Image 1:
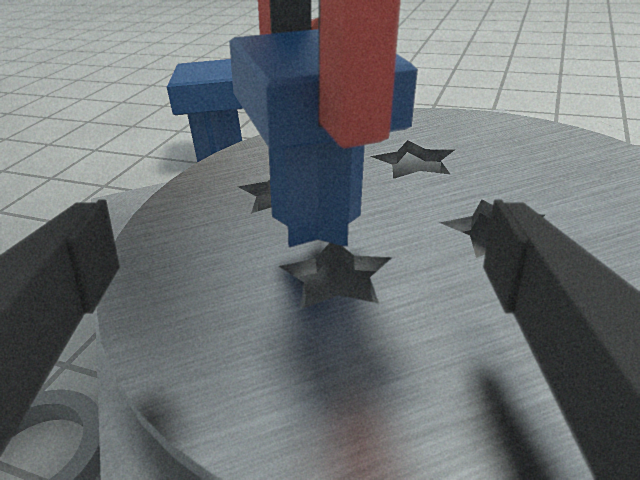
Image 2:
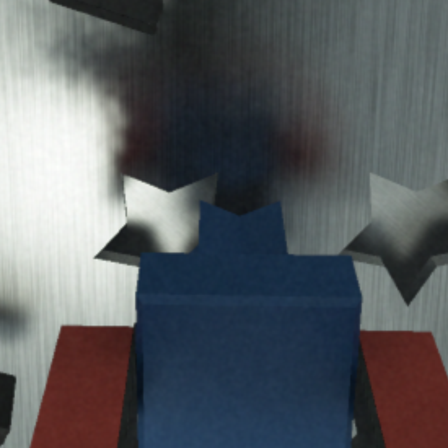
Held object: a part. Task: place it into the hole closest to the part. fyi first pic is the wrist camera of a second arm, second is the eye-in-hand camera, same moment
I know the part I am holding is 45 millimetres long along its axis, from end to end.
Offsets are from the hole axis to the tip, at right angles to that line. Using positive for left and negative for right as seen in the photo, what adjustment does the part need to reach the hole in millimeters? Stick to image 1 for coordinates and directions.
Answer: -4.0 mm
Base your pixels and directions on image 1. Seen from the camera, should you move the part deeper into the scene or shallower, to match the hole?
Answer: Shallower
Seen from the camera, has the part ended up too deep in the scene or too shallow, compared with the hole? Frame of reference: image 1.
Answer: Too deep
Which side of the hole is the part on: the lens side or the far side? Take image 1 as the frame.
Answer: the far side
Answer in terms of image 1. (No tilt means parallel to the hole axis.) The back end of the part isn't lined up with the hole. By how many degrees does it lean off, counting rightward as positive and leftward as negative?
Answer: +4°
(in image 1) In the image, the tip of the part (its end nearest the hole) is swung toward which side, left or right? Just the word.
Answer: left
